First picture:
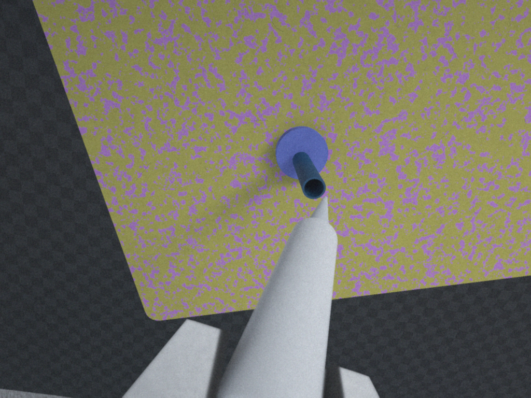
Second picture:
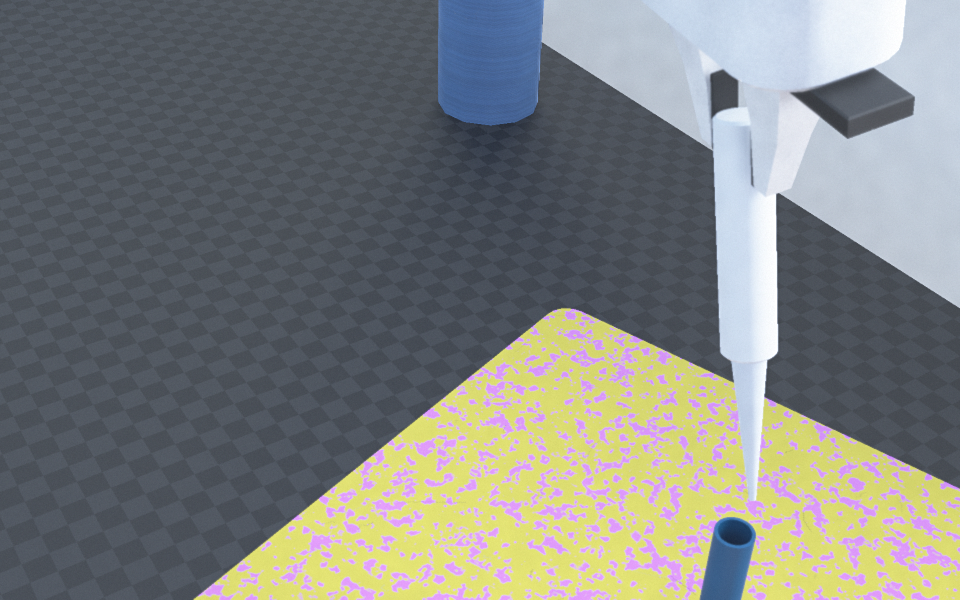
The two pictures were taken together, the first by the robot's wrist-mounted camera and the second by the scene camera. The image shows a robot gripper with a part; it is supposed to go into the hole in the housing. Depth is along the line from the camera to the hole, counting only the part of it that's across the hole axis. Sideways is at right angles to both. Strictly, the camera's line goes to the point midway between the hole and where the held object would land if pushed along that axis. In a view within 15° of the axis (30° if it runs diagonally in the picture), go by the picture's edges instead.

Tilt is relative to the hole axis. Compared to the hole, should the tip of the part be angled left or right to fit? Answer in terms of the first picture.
Left.
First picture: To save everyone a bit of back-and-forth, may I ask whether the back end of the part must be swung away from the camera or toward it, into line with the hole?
Away
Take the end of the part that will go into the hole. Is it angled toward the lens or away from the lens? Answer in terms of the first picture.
Away from the lens
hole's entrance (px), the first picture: [314, 188]
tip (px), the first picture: [325, 198]
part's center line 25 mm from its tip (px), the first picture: [321, 213]
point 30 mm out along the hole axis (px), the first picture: [322, 207]
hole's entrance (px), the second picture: [734, 532]
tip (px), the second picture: [752, 499]
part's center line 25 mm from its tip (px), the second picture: [750, 433]
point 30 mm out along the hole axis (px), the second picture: [748, 469]
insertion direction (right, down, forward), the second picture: [-0.03, 0.80, 0.60]
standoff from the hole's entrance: 18.4 mm
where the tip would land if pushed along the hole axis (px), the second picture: [743, 537]
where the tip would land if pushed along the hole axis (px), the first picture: [319, 187]
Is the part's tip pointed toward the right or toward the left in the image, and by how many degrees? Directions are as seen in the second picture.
Toward the right, 12°
